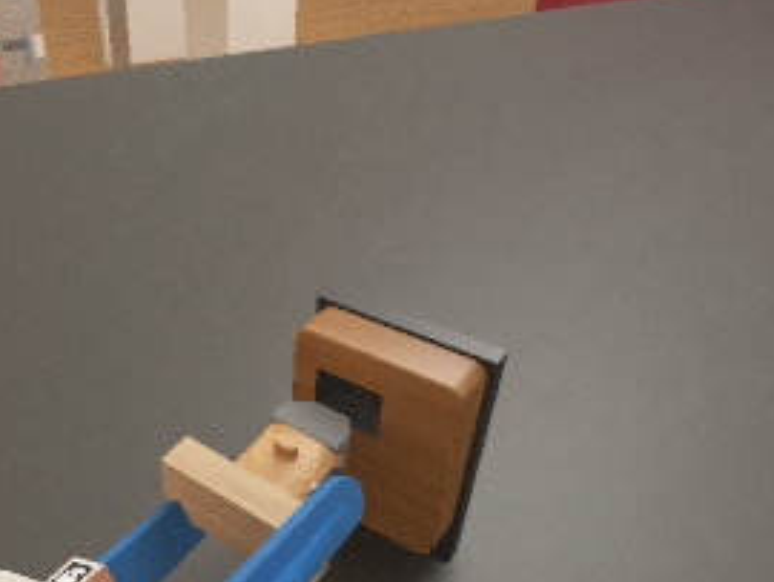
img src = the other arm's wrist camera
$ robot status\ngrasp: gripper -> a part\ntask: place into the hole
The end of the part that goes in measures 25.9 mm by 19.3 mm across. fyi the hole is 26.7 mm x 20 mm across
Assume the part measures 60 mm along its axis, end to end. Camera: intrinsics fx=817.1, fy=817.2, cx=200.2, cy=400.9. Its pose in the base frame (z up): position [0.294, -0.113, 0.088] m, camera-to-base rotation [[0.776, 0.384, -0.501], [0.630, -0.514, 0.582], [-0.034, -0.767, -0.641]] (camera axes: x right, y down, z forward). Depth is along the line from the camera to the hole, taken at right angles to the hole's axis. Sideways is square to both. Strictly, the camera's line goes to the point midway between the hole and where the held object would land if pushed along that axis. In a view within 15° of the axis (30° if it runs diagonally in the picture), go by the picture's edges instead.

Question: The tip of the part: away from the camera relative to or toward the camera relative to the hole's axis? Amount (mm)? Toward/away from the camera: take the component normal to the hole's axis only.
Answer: away, 7 mm
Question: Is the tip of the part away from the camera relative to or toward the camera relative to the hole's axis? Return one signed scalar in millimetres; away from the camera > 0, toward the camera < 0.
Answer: +7
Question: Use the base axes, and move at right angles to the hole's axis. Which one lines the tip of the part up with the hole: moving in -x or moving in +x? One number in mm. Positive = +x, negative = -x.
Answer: +3
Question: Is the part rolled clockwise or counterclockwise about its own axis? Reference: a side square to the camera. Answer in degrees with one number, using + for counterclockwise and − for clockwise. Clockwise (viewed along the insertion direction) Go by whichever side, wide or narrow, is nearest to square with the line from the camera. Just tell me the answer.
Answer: +23.7
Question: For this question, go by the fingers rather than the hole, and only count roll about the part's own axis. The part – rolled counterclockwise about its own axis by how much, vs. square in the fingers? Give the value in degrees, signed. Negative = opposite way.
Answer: -29.4
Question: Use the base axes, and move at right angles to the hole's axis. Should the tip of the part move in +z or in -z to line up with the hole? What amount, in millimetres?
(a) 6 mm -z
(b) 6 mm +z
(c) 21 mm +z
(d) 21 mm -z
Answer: b
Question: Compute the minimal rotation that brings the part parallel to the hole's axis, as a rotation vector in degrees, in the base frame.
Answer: [-4, 0, -1]
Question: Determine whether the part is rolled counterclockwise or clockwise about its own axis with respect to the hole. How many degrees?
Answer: clockwise, 3.5°
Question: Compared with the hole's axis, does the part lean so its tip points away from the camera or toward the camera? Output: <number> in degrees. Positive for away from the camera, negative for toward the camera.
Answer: -2.7
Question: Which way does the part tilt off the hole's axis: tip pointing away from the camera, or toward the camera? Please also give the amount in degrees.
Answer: toward, 2.7°
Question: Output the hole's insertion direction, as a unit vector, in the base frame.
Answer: [0.00, 1.00, 0.00]
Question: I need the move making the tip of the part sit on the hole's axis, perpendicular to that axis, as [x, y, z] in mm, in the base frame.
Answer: [3.2, 0.0, 6.2]
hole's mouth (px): (347, 403)
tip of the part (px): (331, 419)
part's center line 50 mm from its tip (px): (250, 507)
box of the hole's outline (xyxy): [313, 367, 383, 438]
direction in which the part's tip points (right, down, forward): [0.62, -0.56, 0.55]
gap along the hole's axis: 5 mm
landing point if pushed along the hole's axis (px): (338, 412)
